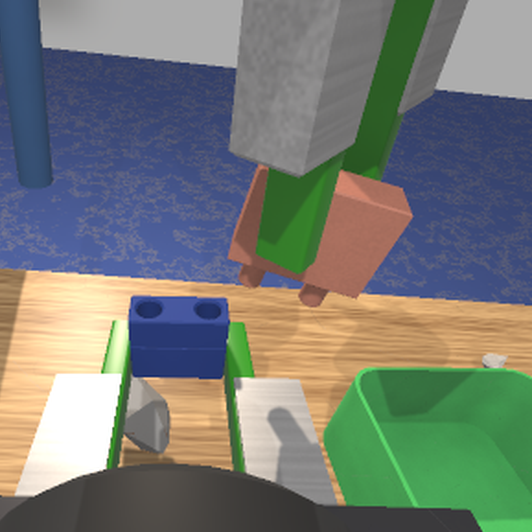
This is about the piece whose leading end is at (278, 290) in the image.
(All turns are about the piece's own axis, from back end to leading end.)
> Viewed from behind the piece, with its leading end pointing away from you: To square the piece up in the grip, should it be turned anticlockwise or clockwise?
Clockwise
